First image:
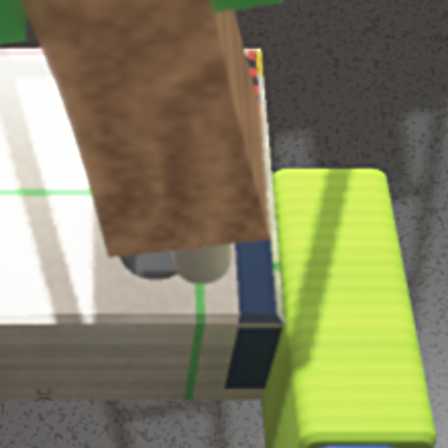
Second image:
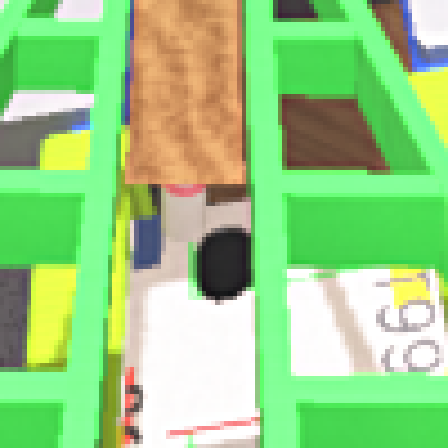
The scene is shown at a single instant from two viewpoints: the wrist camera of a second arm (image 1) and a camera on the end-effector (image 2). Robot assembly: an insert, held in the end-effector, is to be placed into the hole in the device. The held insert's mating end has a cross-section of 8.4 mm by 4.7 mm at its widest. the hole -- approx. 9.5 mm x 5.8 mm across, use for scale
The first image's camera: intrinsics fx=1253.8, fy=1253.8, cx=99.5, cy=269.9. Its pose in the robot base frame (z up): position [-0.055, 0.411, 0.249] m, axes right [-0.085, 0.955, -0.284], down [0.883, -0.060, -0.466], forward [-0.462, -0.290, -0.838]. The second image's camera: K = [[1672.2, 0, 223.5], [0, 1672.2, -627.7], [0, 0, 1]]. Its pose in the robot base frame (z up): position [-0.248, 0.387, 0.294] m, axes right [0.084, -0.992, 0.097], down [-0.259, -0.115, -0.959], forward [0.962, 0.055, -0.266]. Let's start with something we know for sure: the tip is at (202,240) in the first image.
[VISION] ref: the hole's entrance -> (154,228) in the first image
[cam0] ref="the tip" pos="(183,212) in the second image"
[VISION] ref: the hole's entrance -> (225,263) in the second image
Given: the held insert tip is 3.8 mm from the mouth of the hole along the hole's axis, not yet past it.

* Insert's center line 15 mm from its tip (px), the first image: (172,132)
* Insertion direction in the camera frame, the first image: [-0.01, 0.49, 0.87]
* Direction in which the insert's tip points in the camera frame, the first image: [0.21, 0.48, 0.85]
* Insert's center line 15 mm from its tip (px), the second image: (185,91)
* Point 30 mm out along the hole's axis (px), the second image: (165,17)
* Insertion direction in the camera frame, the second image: [0.20, 0.94, 0.27]
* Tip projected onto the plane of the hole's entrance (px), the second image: (191,242)
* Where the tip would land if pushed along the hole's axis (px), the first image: (198,264)

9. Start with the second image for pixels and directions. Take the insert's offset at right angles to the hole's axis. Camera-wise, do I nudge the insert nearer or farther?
nearer

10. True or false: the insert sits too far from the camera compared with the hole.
True

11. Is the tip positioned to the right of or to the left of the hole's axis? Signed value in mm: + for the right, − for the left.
-3

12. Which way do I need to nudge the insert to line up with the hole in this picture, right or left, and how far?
Right, 3 mm

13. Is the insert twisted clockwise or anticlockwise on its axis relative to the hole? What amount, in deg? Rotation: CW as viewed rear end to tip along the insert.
0°

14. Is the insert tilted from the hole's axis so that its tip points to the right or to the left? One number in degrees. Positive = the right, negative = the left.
-12

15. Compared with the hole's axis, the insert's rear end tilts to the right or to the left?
Right
